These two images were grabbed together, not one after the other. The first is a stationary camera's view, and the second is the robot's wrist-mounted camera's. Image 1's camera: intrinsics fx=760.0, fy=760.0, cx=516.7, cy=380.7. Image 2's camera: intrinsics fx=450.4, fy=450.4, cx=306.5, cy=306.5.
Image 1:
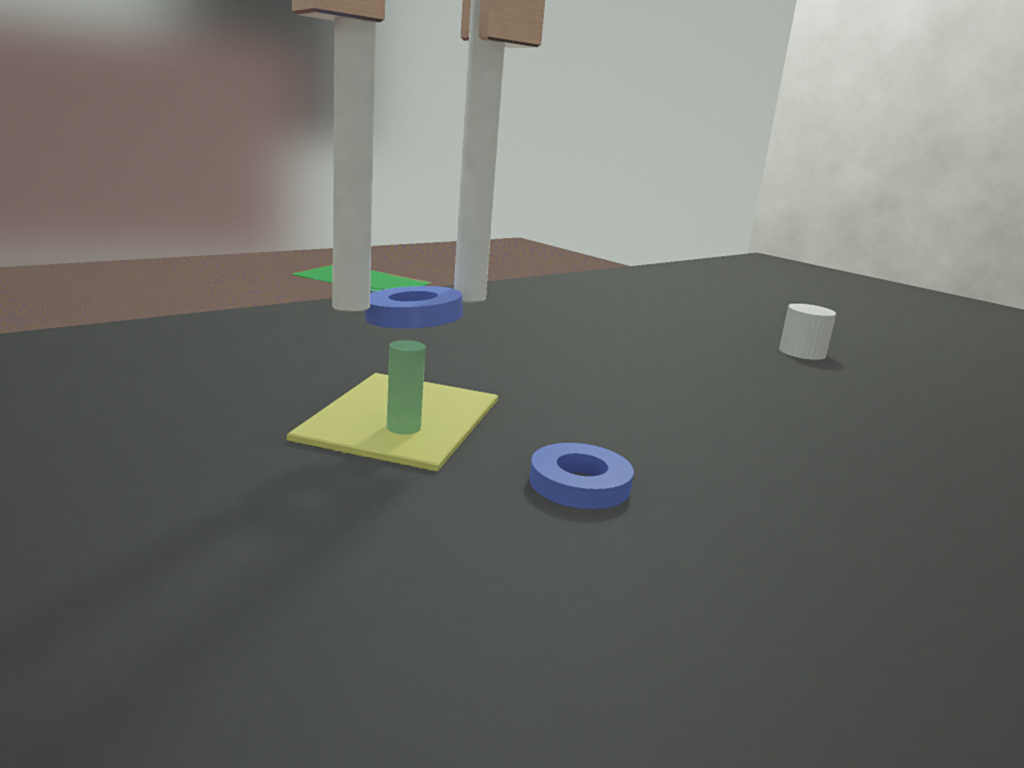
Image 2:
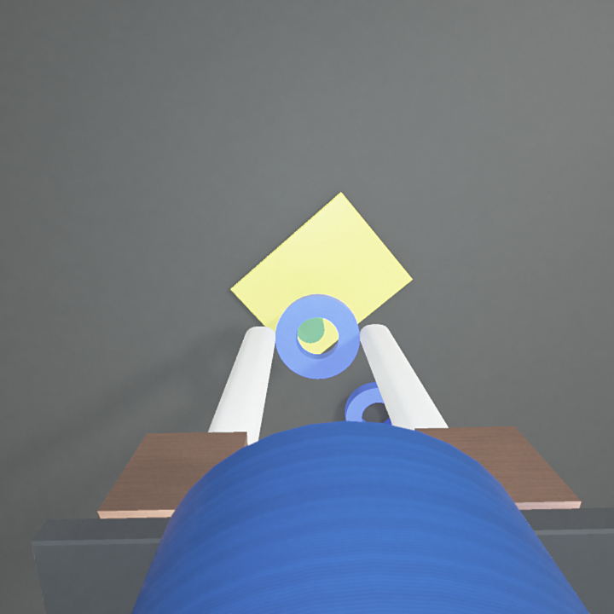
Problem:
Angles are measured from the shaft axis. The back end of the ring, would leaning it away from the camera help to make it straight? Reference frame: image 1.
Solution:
No
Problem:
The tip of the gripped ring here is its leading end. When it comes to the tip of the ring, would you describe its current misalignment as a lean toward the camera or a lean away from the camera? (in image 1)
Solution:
Toward
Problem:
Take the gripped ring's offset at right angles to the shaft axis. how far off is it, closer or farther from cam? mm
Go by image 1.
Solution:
farther, 3 mm
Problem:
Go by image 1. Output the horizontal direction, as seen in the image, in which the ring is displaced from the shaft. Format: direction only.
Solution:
right
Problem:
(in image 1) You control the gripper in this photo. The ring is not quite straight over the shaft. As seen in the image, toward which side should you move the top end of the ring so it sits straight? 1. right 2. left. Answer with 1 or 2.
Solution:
1
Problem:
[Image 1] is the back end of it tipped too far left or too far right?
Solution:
left
